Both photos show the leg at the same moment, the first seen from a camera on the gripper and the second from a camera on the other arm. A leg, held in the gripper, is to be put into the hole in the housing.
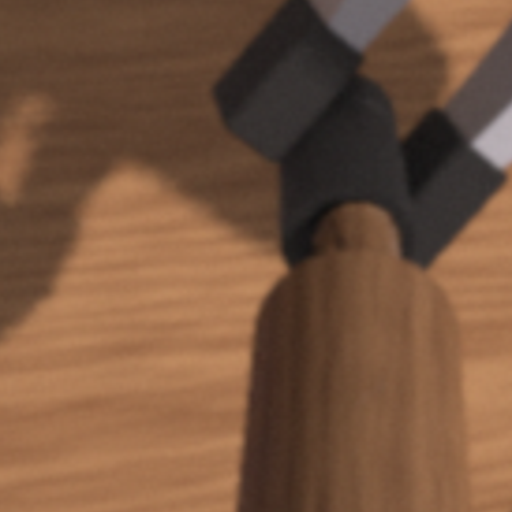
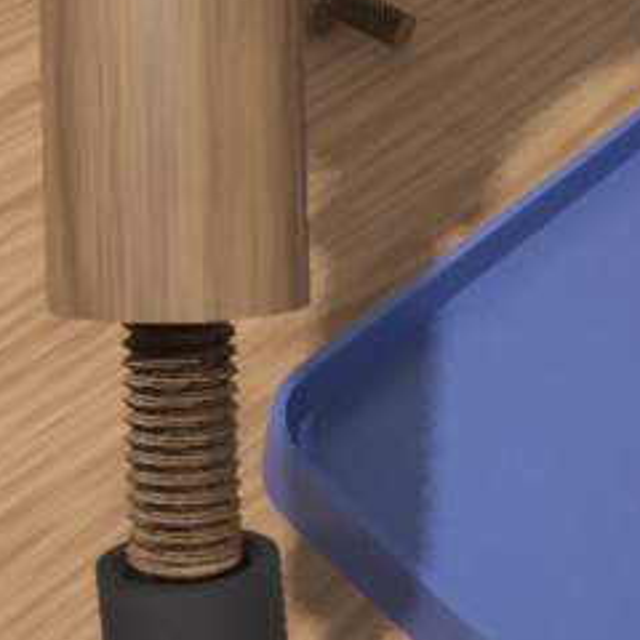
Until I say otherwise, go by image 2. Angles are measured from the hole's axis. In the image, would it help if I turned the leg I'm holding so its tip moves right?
Yes
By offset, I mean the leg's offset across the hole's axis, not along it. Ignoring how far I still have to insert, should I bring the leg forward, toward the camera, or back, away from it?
I should bring it back.
